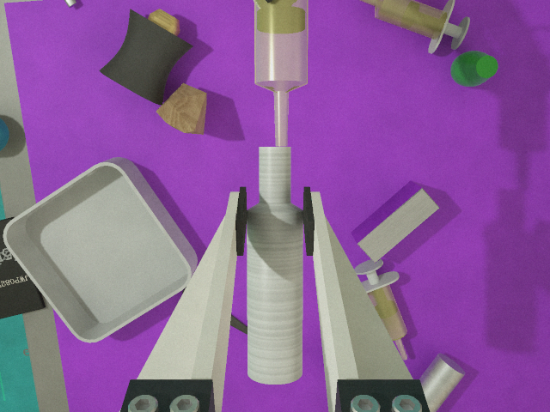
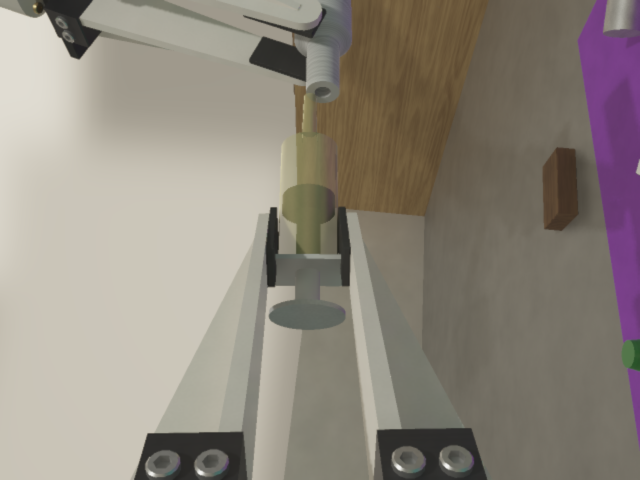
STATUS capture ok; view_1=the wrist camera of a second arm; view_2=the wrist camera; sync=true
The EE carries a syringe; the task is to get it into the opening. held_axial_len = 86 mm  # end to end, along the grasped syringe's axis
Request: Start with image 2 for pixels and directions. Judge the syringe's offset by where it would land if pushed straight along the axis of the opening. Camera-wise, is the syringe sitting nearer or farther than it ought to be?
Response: farther
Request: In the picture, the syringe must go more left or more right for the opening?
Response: More right
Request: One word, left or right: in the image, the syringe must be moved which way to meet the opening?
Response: right
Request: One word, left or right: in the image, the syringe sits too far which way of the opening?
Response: left
